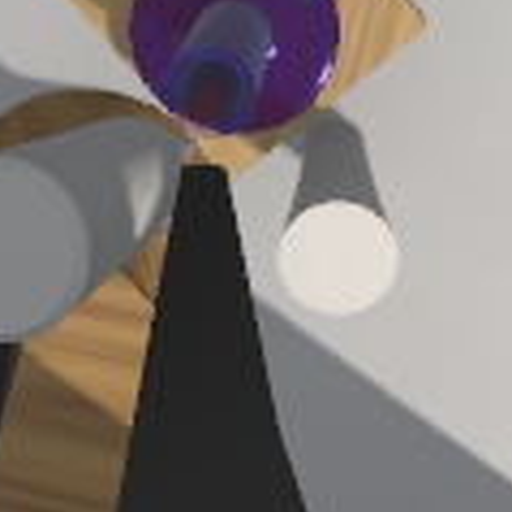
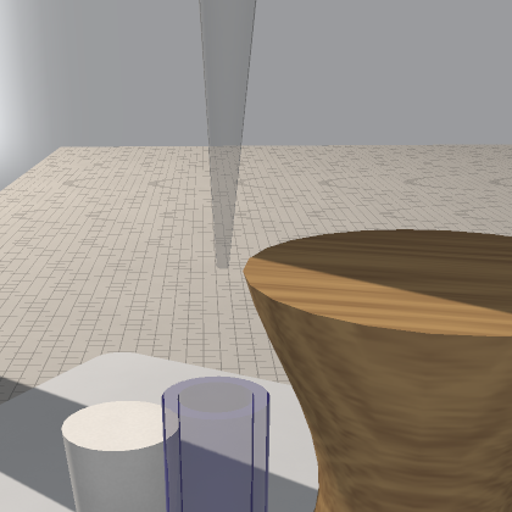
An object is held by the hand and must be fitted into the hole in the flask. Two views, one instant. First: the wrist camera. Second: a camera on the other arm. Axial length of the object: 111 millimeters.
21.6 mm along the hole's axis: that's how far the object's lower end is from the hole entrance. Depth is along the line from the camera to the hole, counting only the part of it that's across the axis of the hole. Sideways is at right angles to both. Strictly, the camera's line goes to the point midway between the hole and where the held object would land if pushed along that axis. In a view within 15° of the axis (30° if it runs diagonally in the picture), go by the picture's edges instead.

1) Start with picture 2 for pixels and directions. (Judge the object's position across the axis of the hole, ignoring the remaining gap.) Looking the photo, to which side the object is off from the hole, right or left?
Right

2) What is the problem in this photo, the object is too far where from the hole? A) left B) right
B

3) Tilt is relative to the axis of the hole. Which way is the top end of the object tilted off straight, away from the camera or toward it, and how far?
Toward the camera, 12 degrees

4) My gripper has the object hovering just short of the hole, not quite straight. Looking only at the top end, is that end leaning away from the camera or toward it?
Toward the camera.

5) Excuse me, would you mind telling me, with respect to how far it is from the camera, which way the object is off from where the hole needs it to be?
Too far from the camera
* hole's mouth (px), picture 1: (209, 92)
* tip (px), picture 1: (192, 142)
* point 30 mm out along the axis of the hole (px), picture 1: (192, 135)
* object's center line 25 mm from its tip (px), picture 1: (168, 155)
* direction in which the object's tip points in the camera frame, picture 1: [0.05, -0.15, 0.99]
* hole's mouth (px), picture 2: (215, 396)
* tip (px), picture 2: (222, 266)
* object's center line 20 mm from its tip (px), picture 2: (224, 143)
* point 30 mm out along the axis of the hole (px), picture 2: (213, 218)
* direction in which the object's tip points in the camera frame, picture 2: [-0.02, 0.80, 0.60]
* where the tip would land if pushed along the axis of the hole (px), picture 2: (223, 388)
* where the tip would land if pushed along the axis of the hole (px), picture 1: (204, 111)
